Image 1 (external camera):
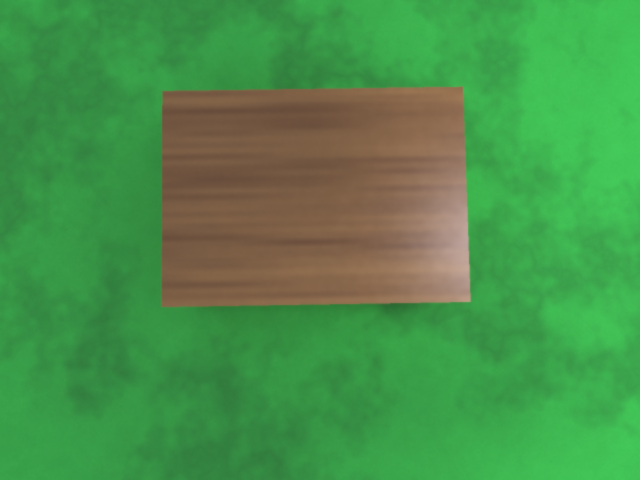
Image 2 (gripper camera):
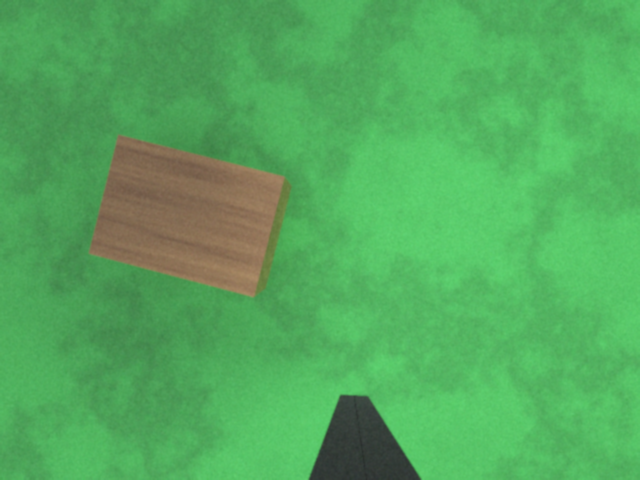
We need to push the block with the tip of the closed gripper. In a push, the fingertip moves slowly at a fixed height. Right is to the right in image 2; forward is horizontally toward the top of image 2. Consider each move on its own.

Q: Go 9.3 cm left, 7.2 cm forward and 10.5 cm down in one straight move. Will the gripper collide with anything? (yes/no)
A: yes

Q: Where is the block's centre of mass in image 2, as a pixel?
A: (197, 217)

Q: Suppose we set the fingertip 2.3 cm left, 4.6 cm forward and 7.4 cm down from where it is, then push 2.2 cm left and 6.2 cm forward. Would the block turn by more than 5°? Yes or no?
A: Yes

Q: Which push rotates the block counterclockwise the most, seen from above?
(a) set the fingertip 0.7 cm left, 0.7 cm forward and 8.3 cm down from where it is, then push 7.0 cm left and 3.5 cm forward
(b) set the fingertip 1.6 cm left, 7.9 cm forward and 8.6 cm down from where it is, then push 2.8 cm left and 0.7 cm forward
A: (b)

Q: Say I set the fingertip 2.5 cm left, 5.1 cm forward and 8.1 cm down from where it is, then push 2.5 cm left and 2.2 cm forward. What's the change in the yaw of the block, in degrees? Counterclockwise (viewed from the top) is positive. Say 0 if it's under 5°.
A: 14
